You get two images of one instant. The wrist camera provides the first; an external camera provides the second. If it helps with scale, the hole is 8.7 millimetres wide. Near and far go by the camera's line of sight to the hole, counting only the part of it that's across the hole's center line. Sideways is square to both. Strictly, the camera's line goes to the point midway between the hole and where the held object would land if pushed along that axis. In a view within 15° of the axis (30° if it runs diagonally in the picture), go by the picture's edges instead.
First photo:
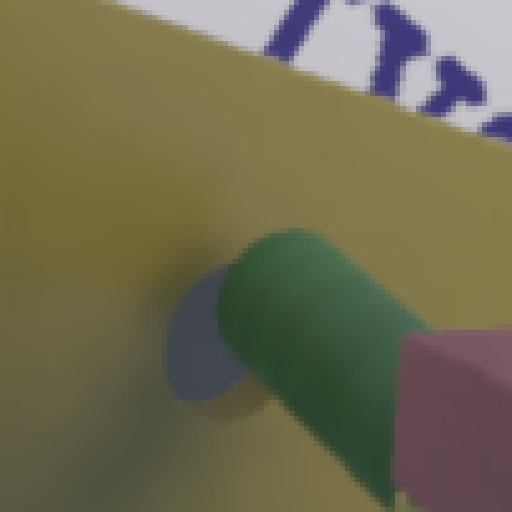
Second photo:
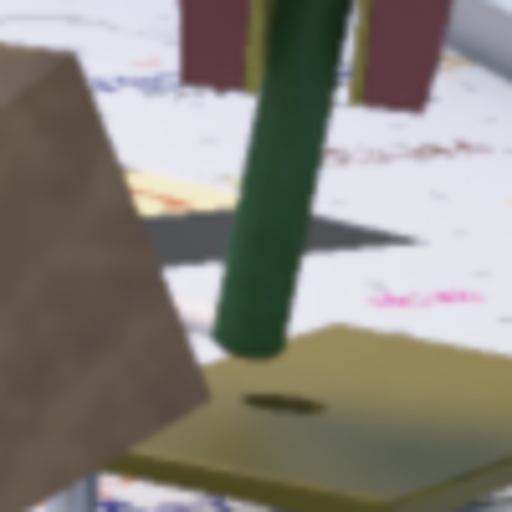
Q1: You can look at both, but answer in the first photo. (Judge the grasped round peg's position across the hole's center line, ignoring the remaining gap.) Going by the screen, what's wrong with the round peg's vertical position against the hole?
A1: It's high
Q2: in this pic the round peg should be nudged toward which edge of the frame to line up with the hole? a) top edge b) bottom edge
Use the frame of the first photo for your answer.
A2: b
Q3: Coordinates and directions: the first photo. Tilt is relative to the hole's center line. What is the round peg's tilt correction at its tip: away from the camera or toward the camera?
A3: The tip needs 3° toward the camera.
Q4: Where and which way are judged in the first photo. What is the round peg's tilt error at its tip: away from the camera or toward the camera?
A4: The tip is off by 3° away from the camera.
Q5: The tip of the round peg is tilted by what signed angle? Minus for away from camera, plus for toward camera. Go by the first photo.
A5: -3°
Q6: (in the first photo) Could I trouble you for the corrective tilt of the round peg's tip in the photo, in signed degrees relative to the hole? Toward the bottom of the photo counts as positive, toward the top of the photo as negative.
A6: +8°
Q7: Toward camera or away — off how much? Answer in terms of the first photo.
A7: 3 mm toward the camera.
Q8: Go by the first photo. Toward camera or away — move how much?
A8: 3 mm away from the camera.
